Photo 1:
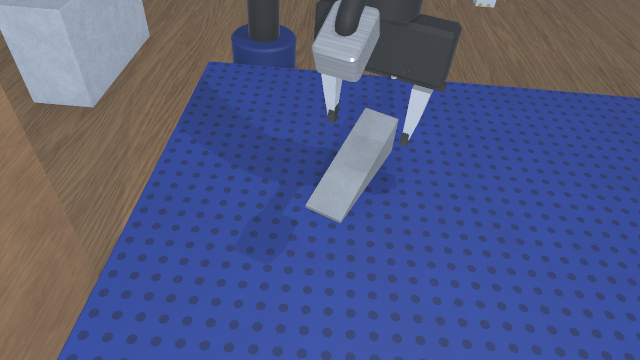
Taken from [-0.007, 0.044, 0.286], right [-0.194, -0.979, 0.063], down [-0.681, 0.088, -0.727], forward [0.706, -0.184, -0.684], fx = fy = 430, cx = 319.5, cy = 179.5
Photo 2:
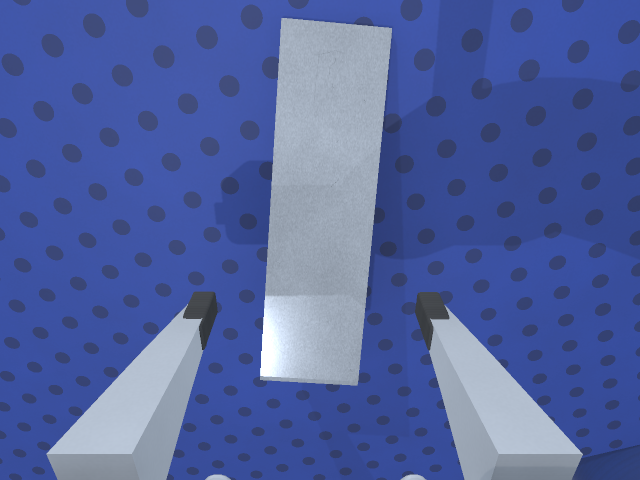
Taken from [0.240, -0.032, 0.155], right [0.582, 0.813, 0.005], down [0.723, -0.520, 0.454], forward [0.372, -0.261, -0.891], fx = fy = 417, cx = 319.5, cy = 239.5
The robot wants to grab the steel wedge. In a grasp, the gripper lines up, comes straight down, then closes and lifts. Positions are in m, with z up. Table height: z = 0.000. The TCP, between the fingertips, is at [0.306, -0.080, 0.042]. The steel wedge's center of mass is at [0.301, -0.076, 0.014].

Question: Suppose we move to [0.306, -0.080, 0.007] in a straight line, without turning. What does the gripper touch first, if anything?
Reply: Nothing
